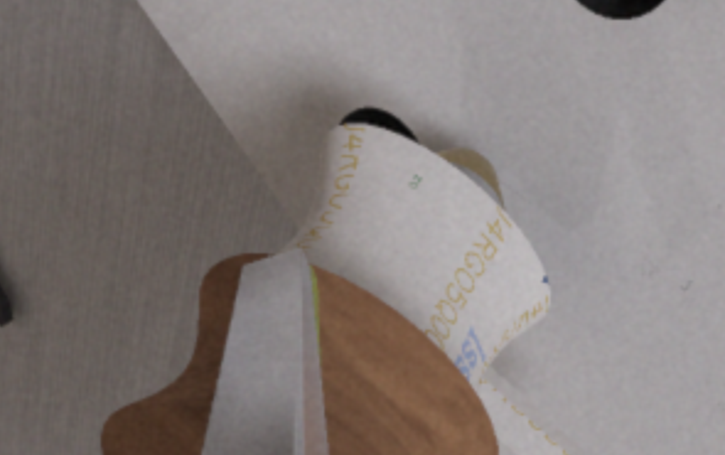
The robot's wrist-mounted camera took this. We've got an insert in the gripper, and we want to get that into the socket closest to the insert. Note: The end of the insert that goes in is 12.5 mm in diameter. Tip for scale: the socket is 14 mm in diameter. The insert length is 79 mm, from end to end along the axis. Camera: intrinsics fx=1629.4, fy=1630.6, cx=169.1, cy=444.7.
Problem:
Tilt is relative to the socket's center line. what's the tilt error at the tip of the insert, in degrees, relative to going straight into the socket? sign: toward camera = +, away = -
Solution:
-5°
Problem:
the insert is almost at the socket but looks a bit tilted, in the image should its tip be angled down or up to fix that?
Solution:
its tip should be angled down.
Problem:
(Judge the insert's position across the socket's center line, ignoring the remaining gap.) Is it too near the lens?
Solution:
Yes
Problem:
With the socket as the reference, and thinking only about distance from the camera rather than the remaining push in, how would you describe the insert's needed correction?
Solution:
Further from the camera
